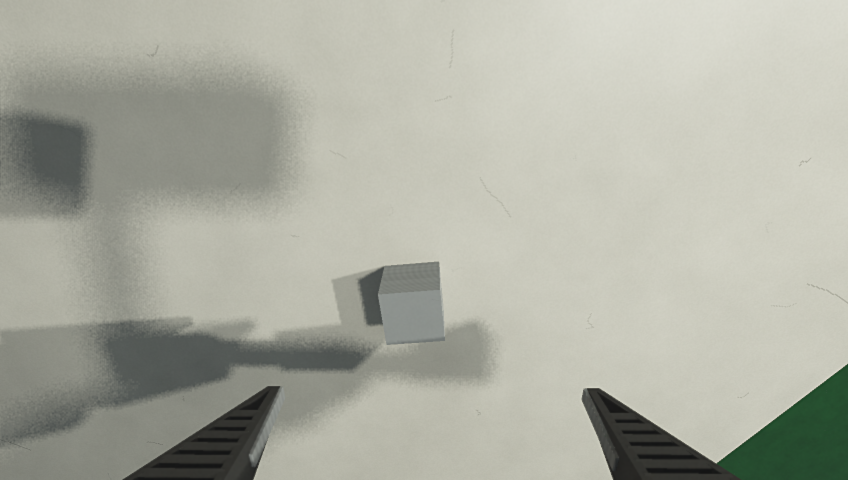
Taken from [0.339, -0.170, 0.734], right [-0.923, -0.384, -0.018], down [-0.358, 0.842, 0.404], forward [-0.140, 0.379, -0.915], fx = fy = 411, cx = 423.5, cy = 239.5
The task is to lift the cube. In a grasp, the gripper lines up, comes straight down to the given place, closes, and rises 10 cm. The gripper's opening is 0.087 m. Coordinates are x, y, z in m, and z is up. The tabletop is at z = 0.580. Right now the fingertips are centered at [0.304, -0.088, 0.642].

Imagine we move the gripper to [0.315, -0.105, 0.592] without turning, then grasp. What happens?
The fingers miss it, and close on air.
